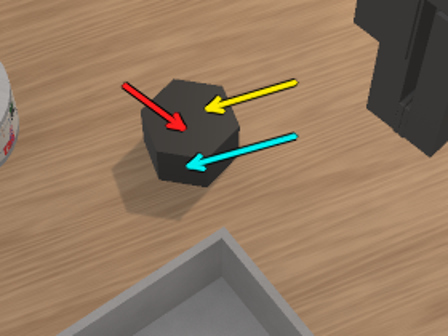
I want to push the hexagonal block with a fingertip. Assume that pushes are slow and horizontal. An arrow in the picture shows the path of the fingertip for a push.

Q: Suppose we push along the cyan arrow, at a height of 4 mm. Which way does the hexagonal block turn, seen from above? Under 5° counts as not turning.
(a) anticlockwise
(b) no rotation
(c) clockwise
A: c
